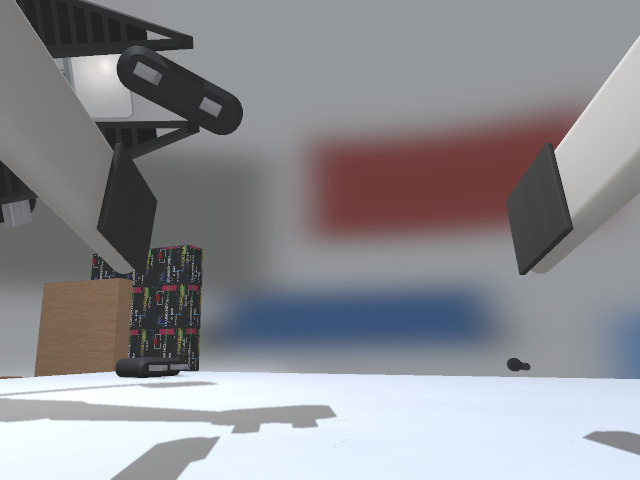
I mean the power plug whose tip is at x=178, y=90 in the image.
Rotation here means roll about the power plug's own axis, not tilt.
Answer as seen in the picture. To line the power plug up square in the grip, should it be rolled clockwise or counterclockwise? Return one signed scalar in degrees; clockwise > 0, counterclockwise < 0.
-29
